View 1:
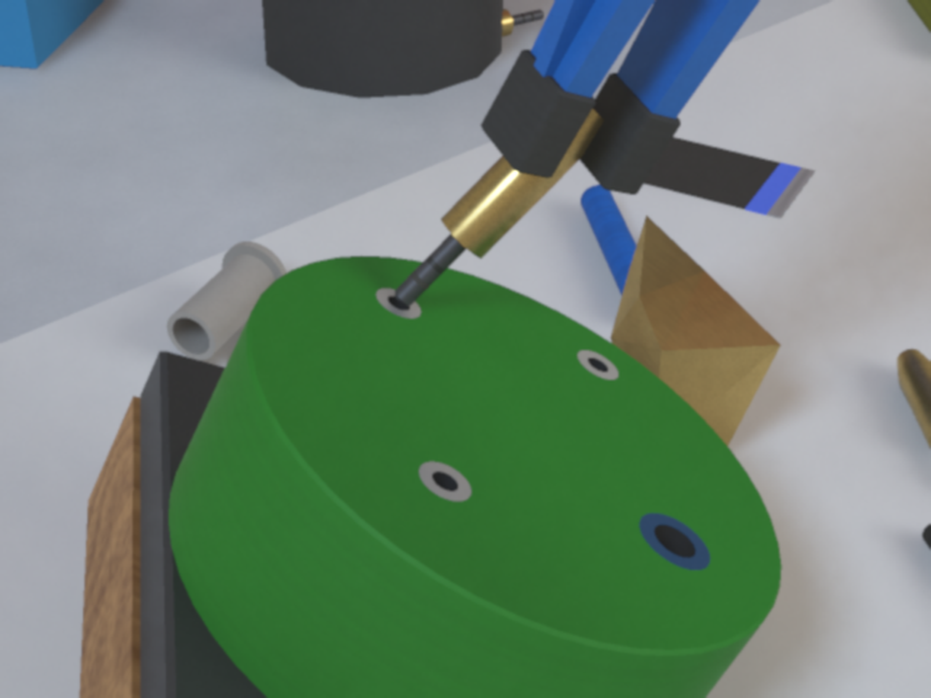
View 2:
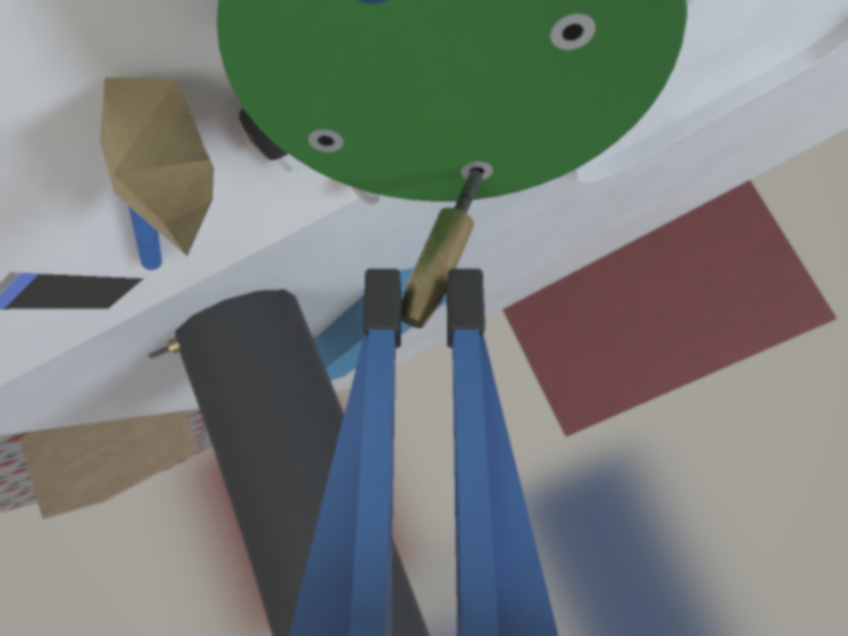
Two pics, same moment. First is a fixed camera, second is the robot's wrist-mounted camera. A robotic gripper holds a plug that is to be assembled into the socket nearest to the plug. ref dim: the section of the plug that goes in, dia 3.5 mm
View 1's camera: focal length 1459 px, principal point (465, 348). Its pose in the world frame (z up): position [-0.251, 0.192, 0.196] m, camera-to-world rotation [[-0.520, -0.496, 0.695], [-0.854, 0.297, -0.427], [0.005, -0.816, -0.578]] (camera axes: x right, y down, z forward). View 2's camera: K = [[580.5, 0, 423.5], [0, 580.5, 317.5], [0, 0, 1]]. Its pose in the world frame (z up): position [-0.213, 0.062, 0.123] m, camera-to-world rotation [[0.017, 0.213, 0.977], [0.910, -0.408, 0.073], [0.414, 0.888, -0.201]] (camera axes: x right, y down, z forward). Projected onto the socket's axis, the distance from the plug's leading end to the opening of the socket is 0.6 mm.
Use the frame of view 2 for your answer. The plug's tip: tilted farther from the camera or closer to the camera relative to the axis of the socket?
Farther
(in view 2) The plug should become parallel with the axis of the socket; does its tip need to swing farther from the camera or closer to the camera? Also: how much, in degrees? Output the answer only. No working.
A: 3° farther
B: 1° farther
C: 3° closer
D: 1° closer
C
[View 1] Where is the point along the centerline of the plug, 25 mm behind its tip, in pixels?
(510, 188)
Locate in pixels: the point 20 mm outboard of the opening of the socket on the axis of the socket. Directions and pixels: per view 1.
(452, 200)
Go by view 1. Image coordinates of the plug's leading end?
(400, 300)
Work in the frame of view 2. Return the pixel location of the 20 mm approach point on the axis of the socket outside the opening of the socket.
(479, 242)
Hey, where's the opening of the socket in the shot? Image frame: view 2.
(476, 171)
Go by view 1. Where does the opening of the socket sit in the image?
(398, 303)
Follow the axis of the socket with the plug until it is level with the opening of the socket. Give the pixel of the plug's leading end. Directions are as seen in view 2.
(476, 171)
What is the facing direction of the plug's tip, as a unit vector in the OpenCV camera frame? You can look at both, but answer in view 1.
[-0.70, 0.69, 0.19]
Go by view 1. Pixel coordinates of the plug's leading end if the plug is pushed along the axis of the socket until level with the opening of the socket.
(398, 303)
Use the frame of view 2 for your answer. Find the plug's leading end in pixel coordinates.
(476, 173)
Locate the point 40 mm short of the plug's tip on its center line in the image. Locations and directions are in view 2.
(415, 312)
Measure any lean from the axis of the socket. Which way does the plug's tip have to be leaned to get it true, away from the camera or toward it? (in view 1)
Away
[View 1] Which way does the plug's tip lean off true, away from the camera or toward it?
Toward
